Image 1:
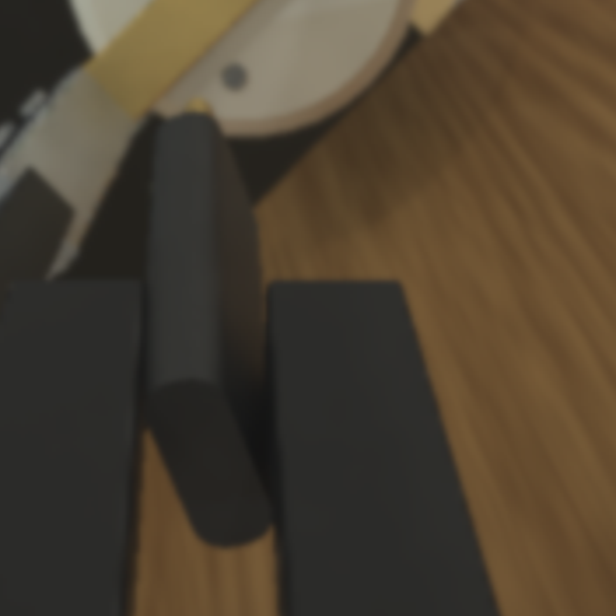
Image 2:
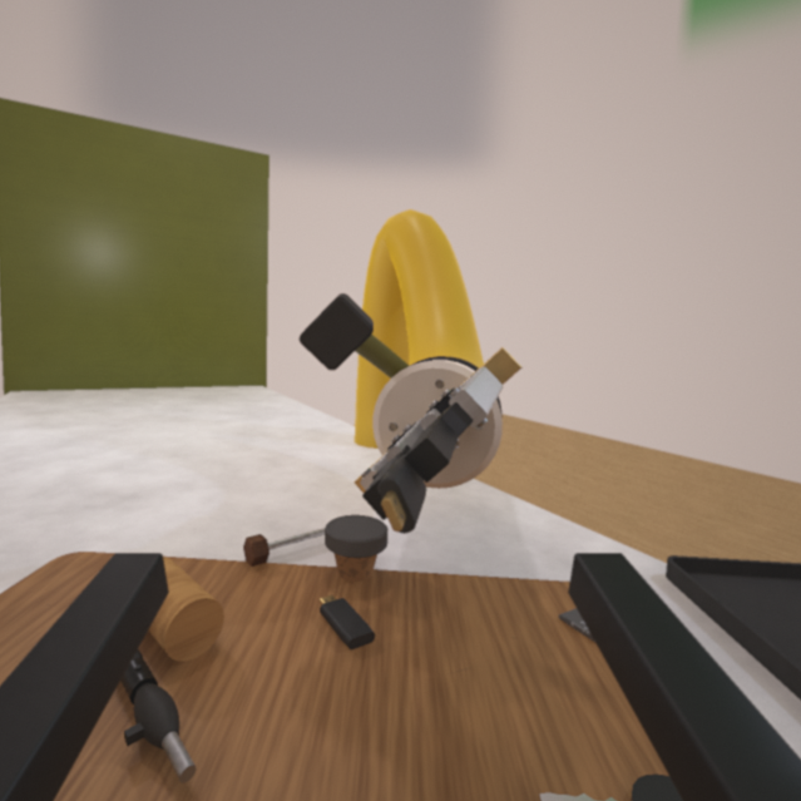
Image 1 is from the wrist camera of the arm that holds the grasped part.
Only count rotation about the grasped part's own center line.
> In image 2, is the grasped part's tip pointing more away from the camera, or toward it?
Toward
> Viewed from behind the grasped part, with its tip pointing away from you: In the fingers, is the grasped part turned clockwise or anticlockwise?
Anticlockwise
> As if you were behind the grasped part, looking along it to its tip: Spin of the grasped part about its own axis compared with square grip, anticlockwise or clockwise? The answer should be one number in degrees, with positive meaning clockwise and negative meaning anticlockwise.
-19
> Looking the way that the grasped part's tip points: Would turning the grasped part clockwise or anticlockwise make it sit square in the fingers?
Clockwise
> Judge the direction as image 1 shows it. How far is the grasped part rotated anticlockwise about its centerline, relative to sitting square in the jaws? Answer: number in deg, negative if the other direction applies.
19
